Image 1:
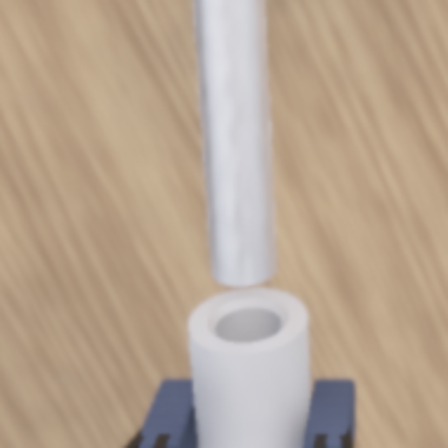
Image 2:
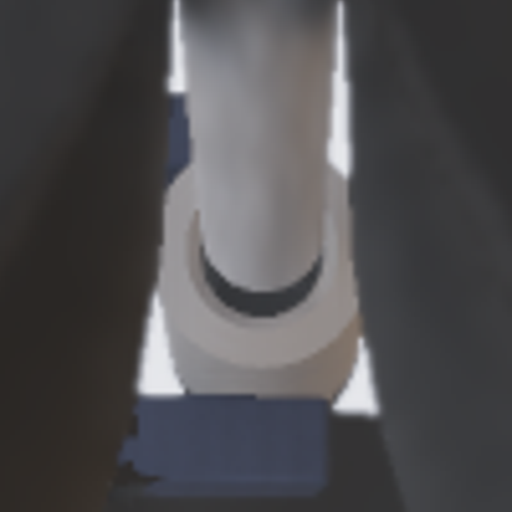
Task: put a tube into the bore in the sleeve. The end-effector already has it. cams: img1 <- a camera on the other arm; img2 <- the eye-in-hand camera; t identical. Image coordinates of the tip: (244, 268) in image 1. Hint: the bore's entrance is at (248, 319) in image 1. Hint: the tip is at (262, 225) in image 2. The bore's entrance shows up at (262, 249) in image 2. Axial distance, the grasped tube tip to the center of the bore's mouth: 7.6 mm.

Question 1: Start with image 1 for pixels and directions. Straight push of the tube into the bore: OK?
Yes. It's lined up and straight, so slide it straight in.
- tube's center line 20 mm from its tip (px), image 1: (236, 126)
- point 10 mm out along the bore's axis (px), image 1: (244, 252)
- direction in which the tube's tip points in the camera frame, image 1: [0.00, 0.94, 0.34]
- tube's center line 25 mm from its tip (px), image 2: (261, 145)
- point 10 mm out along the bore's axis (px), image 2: (261, 220)
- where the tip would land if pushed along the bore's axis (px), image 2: (263, 247)
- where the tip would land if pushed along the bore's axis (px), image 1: (247, 319)
